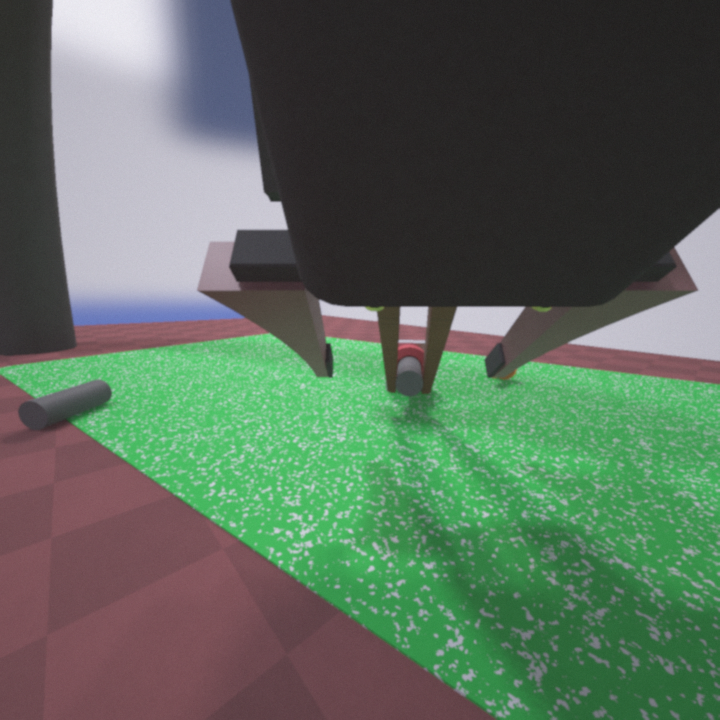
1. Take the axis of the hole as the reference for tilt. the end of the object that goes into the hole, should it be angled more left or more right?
left
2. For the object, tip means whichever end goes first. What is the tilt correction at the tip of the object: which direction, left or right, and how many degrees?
Left, 3°
